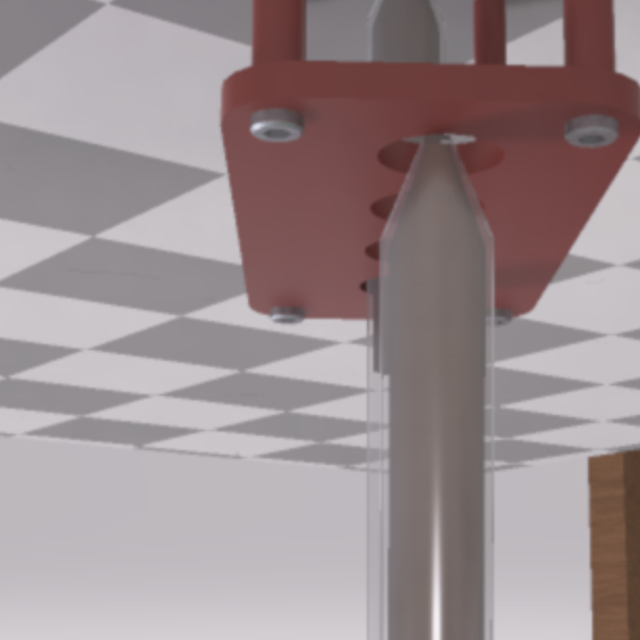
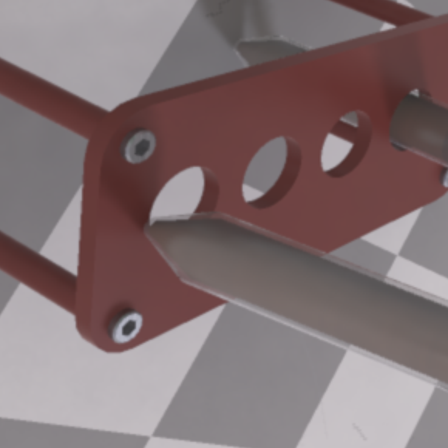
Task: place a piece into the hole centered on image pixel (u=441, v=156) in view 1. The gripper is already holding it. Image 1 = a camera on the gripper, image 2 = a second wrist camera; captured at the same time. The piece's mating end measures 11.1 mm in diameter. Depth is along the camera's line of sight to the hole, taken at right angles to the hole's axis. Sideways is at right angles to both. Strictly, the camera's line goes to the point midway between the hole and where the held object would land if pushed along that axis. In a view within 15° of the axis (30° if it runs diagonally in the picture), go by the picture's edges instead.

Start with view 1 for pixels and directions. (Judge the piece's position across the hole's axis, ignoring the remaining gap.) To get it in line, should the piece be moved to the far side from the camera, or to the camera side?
To the far side from the camera, 6.7 mm.
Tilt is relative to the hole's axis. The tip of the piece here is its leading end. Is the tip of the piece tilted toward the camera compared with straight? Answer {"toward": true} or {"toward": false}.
{"toward": true}
